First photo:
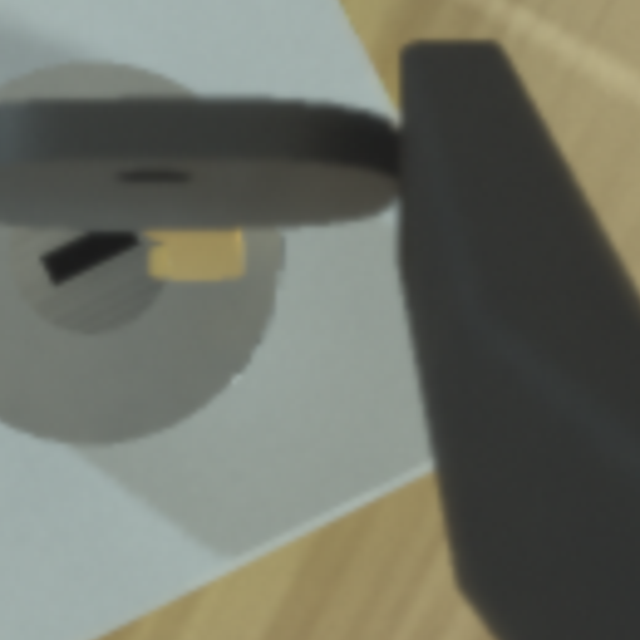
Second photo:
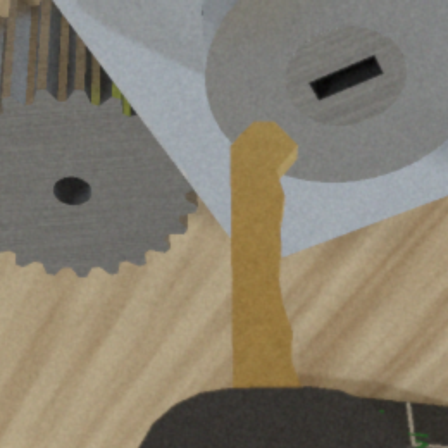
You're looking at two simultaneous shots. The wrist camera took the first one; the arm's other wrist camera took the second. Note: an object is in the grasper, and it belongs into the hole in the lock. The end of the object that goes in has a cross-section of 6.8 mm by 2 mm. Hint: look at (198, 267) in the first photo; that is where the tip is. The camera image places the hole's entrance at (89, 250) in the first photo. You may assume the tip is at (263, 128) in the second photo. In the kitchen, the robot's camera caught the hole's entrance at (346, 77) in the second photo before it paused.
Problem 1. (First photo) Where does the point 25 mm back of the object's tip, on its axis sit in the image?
(181, 218)
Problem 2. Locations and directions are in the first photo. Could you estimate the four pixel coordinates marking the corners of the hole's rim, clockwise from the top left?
(39, 256), (125, 213), (140, 245), (54, 288)
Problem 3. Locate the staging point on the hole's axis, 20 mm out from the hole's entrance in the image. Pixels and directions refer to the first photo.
(52, 248)
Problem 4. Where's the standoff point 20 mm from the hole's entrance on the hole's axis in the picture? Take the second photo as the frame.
(363, 218)
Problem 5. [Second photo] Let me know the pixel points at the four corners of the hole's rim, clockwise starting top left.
(308, 82), (374, 54), (384, 73), (318, 100)
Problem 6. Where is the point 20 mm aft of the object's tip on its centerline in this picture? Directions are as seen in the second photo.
(267, 296)
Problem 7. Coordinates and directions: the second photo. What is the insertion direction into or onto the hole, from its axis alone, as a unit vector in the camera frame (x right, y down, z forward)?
[-0.05, -0.86, 0.51]
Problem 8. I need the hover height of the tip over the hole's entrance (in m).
0.0086 m
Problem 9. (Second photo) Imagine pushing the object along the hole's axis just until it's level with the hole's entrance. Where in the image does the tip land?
(259, 70)
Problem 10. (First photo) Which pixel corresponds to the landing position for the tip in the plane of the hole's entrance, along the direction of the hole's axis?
(206, 267)
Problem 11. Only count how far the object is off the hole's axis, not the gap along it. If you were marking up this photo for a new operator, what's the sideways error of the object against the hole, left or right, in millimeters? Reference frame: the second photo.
Left, 8.9 mm
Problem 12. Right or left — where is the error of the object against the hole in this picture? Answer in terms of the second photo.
Left
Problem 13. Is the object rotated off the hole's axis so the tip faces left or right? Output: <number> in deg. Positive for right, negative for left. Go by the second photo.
+2
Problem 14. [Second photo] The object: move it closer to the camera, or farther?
Farther
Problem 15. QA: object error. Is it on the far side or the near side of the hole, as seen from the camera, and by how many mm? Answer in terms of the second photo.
Near side, 2.2 mm
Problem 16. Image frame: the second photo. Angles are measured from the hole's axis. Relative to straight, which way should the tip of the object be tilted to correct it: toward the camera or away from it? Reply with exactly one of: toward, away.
away
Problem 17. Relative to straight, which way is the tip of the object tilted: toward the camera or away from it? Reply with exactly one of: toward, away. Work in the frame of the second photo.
toward
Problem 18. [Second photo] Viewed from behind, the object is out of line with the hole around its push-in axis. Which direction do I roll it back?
Counterclockwise
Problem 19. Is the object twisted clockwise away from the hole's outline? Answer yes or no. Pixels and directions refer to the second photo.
Yes
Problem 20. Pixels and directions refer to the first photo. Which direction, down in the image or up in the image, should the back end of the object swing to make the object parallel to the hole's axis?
down
